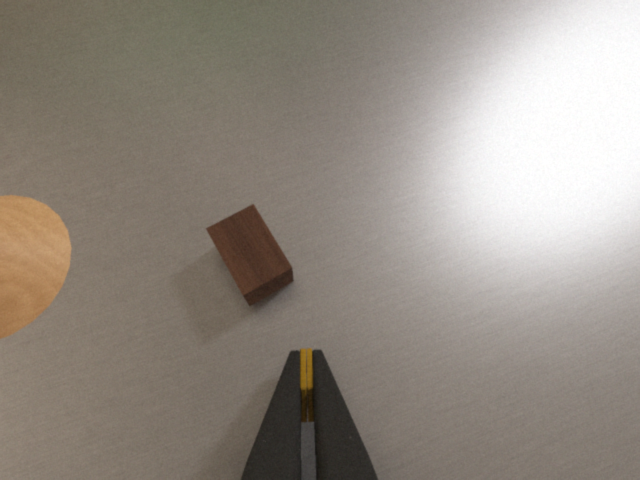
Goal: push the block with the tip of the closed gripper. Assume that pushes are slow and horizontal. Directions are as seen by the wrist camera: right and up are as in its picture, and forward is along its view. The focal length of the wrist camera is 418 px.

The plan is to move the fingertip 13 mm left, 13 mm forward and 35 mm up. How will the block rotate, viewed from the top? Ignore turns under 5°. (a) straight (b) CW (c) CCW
c

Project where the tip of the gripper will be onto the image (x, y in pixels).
(277, 272)

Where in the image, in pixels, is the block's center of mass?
(251, 255)

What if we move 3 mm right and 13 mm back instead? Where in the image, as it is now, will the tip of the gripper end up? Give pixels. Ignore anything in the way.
(313, 374)

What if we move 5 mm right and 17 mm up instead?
(318, 322)
